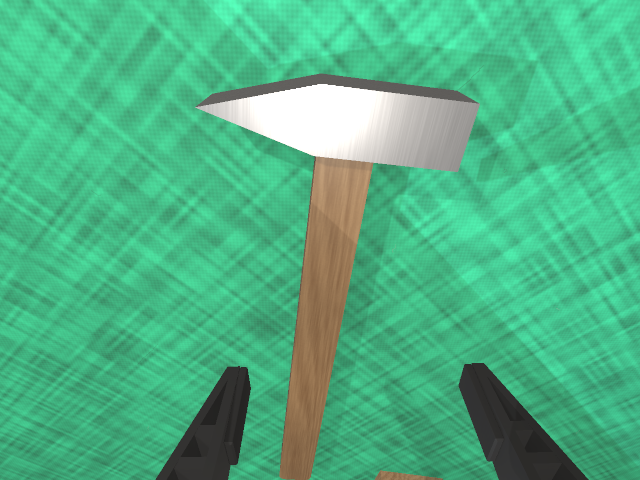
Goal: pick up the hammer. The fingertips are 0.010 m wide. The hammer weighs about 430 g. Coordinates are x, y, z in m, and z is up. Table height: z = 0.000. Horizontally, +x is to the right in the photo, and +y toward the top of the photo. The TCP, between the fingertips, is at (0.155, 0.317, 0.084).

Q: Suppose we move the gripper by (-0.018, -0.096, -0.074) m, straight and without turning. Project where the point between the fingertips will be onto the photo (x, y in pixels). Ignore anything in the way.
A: (306, 378)

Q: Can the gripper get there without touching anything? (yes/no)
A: yes
